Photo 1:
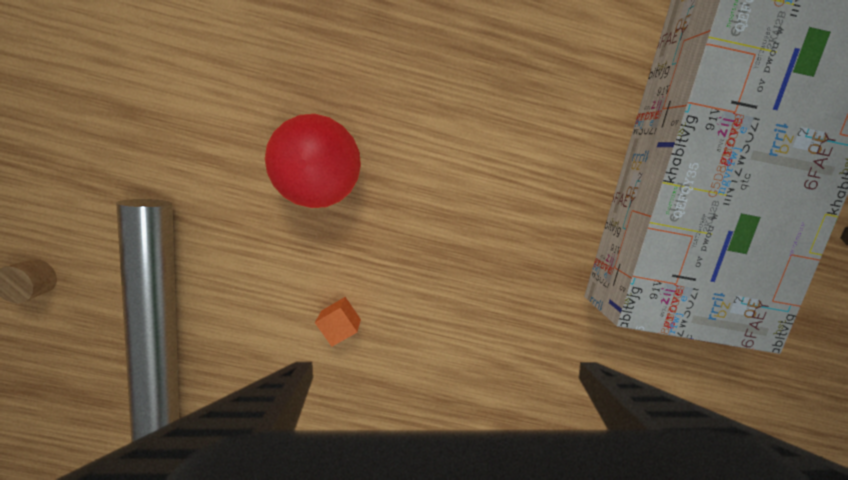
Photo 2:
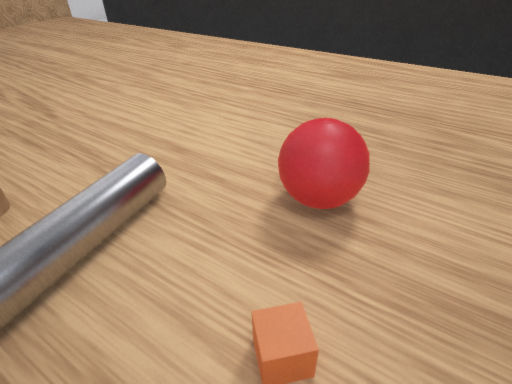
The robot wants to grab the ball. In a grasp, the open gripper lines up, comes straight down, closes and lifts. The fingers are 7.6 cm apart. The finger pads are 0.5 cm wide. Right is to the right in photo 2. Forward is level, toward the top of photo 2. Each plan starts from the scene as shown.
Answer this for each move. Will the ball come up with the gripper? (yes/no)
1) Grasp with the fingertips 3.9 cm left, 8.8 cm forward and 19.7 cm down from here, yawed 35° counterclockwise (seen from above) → no
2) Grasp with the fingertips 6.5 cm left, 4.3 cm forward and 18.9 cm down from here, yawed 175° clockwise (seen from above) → no
